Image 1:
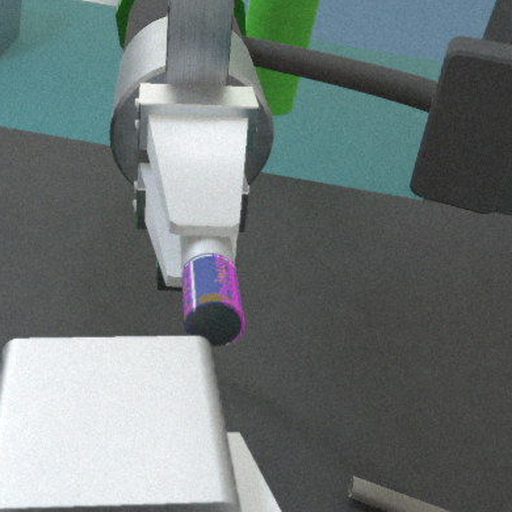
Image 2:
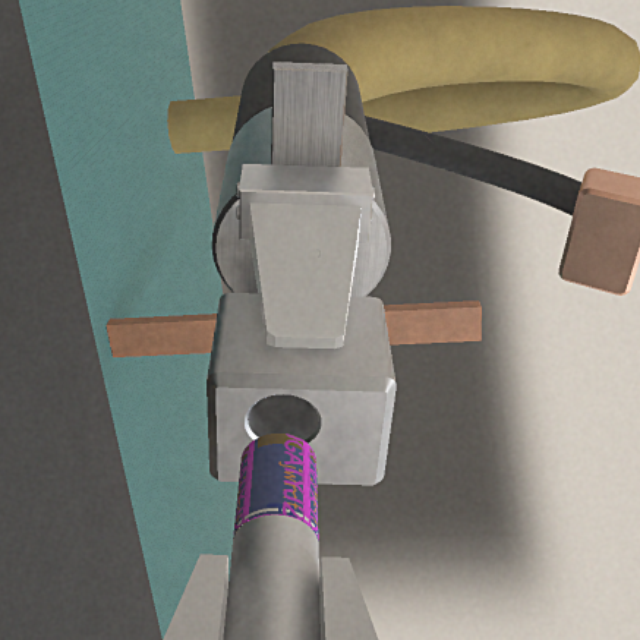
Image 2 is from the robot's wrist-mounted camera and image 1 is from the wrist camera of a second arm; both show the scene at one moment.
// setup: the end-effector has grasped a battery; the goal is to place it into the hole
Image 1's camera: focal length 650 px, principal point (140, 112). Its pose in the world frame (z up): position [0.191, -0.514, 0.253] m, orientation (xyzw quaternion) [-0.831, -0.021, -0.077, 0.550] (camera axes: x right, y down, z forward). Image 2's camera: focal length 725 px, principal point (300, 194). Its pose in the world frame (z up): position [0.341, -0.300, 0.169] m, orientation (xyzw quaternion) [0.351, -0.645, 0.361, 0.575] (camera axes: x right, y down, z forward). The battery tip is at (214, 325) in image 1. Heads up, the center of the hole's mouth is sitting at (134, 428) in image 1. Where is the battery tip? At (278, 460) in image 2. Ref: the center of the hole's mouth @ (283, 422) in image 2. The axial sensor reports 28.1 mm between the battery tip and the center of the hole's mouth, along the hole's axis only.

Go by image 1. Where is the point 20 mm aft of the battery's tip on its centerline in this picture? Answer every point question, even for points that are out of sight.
(208, 271)

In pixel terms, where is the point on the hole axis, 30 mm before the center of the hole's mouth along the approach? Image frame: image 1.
(129, 318)

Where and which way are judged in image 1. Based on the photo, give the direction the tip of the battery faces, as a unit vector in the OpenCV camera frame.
[-0.02, 0.42, -0.91]

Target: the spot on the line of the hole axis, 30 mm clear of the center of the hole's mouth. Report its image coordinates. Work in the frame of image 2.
(279, 537)

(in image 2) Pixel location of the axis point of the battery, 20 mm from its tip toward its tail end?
(275, 553)

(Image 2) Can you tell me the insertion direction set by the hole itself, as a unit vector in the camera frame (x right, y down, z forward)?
[0.00, -0.49, 0.87]

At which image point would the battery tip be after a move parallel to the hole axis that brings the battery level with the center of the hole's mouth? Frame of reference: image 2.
(281, 358)

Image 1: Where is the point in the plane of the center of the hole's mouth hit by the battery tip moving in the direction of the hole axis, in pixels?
(235, 429)

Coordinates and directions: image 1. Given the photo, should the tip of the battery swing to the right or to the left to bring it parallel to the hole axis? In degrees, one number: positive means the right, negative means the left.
4

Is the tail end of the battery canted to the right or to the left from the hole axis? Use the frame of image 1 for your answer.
Right

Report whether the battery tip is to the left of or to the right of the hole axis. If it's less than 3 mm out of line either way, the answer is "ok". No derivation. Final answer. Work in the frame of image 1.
Right

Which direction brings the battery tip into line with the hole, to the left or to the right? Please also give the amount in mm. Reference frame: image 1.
19.8 mm left

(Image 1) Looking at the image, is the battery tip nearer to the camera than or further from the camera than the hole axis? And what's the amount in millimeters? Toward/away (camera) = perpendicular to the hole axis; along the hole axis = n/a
3.5 mm further
